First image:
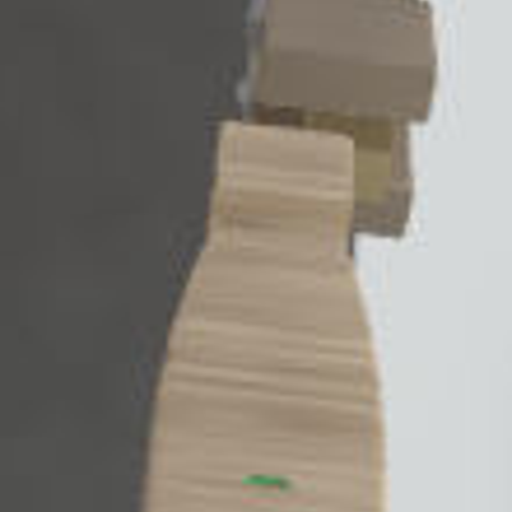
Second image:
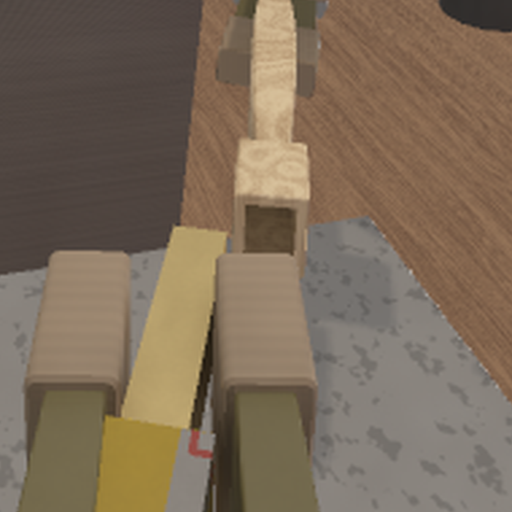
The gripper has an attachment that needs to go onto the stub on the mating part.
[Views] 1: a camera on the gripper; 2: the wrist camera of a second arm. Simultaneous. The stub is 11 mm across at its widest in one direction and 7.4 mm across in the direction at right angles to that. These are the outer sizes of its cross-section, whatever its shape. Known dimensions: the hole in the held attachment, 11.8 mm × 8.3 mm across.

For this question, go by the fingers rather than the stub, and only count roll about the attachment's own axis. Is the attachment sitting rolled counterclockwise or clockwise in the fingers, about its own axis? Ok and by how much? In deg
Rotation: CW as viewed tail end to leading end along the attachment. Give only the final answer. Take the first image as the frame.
clockwise, 4°
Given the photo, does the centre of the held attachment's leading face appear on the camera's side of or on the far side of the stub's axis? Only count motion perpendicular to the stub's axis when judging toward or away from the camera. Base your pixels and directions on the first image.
camera's side
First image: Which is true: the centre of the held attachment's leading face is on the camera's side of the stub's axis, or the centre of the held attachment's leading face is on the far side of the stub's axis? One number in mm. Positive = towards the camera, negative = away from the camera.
+10
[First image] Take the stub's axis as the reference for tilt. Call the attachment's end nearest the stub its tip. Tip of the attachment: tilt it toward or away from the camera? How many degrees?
Away, 4°
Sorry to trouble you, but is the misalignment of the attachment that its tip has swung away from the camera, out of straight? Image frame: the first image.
No
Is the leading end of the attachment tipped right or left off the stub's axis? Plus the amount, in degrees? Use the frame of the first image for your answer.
right, 1°
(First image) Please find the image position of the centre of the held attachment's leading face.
(280, 171)
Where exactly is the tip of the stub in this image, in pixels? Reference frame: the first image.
(348, 173)
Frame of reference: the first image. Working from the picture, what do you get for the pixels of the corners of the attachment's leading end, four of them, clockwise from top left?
(221, 119), (351, 134), (338, 221), (211, 206)
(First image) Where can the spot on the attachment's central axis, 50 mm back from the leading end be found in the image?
(266, 443)
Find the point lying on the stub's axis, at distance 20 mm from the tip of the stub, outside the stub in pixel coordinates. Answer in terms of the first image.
(353, 244)
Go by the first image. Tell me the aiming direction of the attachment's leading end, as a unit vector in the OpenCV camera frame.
[0.03, -0.37, 0.93]
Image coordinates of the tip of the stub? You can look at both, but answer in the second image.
(199, 261)
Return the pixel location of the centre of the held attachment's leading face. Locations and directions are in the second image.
(269, 237)
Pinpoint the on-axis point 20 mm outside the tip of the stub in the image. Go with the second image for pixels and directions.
(218, 177)
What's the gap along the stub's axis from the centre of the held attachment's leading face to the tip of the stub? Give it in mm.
20 mm
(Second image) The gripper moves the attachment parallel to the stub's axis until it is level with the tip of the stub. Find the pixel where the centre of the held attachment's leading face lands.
(258, 329)
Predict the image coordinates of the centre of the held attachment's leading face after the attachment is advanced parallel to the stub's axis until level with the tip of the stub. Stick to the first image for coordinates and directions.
(283, 106)
